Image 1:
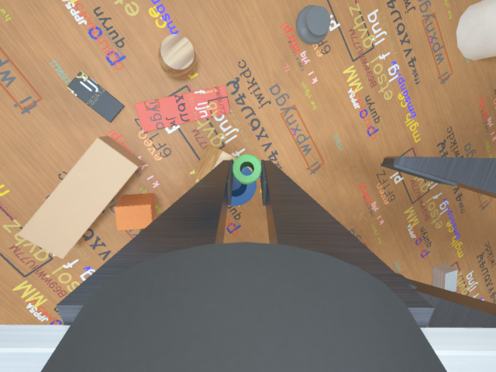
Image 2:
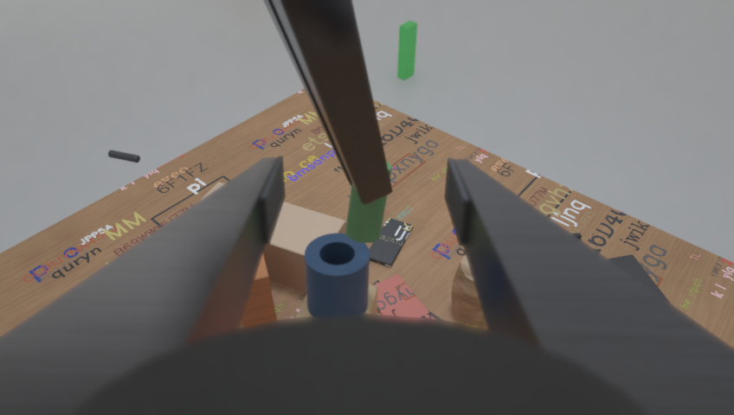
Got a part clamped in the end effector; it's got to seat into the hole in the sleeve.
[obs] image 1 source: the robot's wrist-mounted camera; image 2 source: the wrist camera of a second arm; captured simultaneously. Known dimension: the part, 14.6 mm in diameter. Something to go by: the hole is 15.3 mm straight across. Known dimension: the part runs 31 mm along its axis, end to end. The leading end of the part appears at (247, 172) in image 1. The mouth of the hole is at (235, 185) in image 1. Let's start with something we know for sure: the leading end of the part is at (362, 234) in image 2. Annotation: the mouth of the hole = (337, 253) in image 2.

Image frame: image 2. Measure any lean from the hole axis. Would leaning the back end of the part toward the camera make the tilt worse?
No
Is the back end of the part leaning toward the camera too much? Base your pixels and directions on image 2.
No
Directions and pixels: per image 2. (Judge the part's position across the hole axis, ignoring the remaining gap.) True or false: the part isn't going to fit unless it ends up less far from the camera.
False
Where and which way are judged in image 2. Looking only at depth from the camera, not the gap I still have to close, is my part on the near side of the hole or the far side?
It's on the near side.
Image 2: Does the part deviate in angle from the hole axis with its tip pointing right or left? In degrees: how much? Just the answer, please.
7 degrees left
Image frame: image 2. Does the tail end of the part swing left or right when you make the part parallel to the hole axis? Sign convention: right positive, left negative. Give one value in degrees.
-7
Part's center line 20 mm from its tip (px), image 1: (247, 170)
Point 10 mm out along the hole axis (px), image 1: (237, 187)
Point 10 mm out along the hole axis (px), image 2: (337, 235)
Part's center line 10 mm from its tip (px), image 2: (366, 212)
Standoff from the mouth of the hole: 12.9 mm
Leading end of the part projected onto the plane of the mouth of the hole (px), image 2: (362, 257)
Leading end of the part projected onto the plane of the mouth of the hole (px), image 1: (244, 170)
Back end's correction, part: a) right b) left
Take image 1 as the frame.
a
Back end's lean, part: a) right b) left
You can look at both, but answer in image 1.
b
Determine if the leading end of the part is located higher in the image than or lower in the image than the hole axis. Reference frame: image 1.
Higher
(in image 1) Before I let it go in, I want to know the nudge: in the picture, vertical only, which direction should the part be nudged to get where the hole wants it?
Down
